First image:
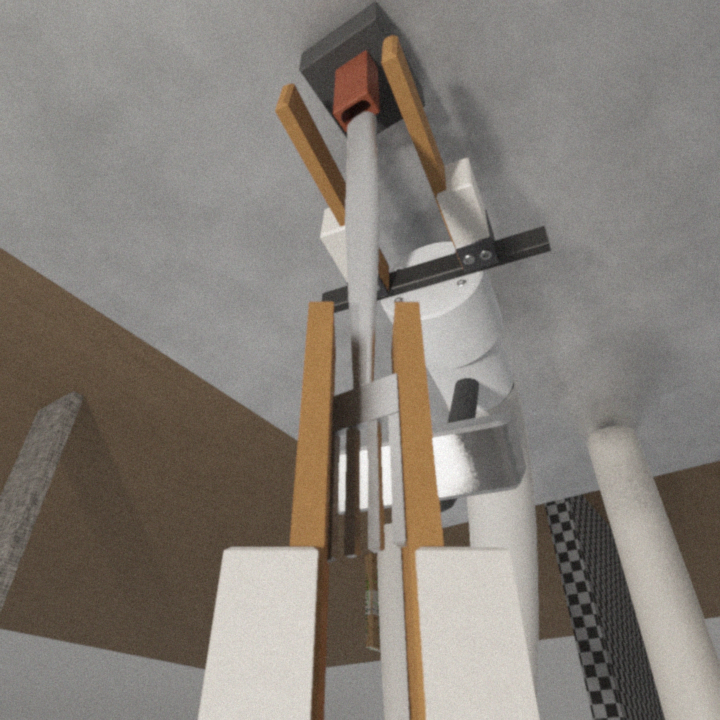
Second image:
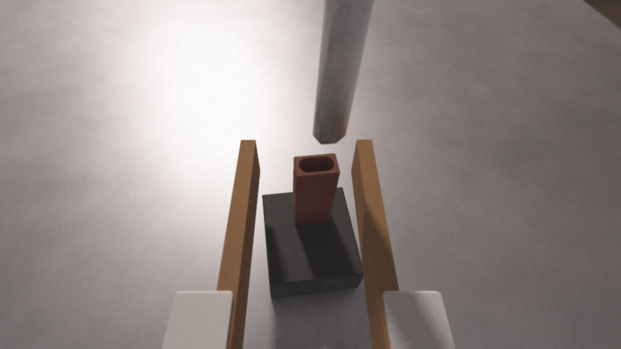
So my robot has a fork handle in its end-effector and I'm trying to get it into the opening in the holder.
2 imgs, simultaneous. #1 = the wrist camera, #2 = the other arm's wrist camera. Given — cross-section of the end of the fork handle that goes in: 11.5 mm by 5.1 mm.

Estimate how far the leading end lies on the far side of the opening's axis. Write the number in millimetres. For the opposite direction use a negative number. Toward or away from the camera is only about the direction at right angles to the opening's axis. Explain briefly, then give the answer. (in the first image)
The first image: leading end at [361, 117], opening at [356, 112]
The second image: leading end at [328, 140], opening at [316, 164]
Let g be the gap along the axis, d the offset away from the first image's camera, and s the offset to the right in the first image
s ≈ 2.1 mm
In the first image it looks 1.7 mm out along the axis: 0.45 g + 0.89 d - 0.01 s = 1.7
In the second image it looks 8.6 mm out along the axis: 0.61 g - 0.76 d - 0.24 s = 8.6
Solving: g = 10.6 mm, d = -3.4 mm
Answer: -3.4

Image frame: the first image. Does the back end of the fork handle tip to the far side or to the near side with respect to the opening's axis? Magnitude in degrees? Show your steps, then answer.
If it were straight, the fork handle would be seen about 27° from end-on
It's seen about 27° from end-on
Its back end leans 27 - 27 = 0°
Answer: 0 degrees

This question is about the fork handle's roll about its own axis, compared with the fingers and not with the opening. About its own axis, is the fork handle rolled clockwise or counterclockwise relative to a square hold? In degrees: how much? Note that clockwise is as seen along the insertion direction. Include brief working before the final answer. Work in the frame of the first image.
Across its leading end, its midline runs from [354, 122] to [369, 113]
Square in the fingers, that would run from [352, 117] to [370, 117]
So it's rolled about 32° counterclockwise
Answer: Counterclockwise, 32 degrees

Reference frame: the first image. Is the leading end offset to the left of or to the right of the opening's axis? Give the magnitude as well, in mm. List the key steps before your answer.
Leading end at [361, 117], opening at [356, 112]
Gap along the axis ≈ 10.6 mm
Pushed straight in, it lands at [361, 104]
Its miss has a component of 5.3 px right
Scale that way ≈ 2.56 px/mm
Offset = 5.3 / 2.56 = 2.1 mm
Answer: Right, 2.1 mm
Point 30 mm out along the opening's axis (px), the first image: [356, 154]
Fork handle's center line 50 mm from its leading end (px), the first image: [362, 197]
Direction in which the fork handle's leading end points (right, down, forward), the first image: [0.00, -0.78, 0.63]
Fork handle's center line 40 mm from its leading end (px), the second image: [344, 35]
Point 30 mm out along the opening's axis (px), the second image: [324, 103]
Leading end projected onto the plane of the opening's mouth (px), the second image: [325, 159]
